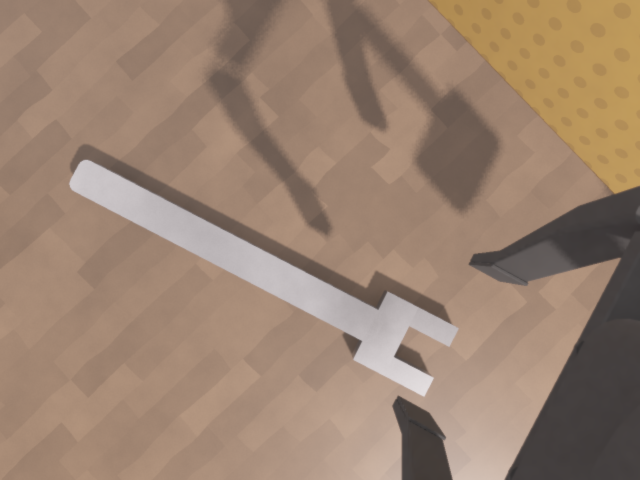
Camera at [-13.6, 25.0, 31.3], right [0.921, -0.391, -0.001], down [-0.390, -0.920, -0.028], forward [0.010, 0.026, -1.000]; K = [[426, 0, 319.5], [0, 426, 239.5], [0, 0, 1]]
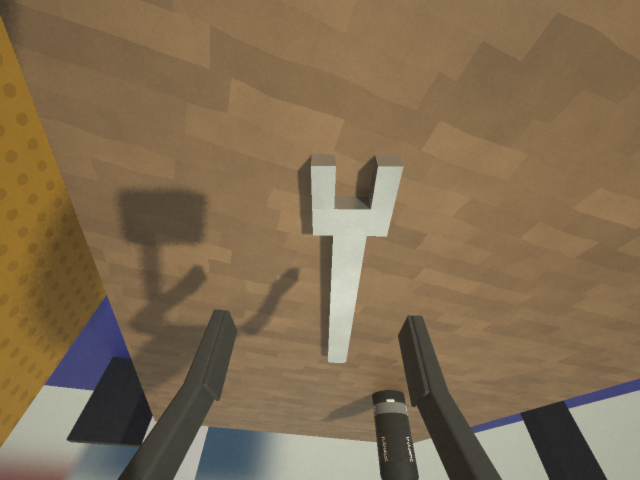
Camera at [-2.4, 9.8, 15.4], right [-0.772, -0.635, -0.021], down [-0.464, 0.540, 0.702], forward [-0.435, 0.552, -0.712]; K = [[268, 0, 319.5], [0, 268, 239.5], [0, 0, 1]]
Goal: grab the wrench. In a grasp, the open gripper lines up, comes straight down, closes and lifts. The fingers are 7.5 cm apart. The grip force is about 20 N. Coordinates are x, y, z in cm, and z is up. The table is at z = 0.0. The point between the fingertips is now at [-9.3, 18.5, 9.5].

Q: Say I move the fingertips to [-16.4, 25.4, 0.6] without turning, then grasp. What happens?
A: It's held firmly, and lifts cleanly.

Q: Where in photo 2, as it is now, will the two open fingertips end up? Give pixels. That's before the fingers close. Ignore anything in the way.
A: [292, 286] and [372, 288]
